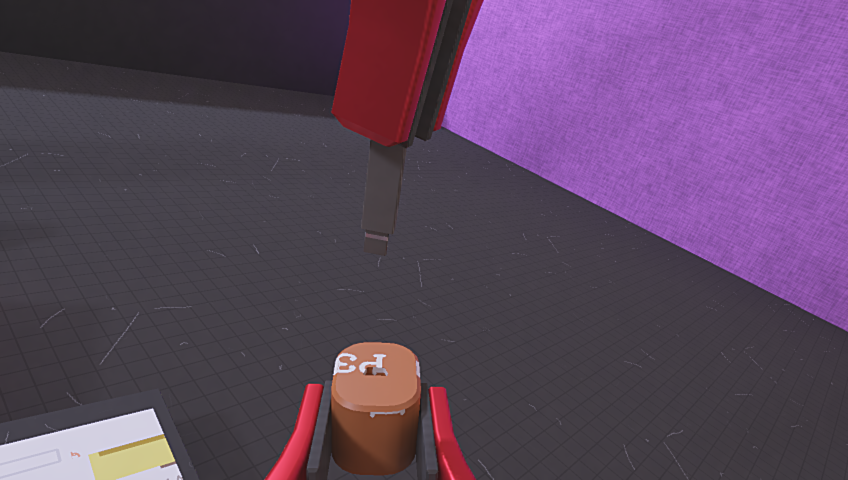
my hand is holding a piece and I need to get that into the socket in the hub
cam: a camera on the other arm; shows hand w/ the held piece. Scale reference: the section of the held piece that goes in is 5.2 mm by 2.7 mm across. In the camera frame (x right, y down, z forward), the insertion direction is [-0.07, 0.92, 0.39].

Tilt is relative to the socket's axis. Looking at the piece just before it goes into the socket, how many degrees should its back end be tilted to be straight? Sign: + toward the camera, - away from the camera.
-4.4°
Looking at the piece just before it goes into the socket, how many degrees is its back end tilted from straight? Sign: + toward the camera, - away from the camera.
+4.4°
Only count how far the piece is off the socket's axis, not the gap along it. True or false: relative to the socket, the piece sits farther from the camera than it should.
True
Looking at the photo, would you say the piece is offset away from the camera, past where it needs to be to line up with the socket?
Yes
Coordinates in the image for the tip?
(375, 251)
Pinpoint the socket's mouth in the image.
(375, 371)
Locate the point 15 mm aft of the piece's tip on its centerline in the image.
(383, 189)
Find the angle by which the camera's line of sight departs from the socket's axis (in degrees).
53.1
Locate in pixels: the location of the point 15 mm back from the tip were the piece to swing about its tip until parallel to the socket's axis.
(377, 187)
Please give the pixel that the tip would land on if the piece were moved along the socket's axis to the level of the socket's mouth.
(371, 345)
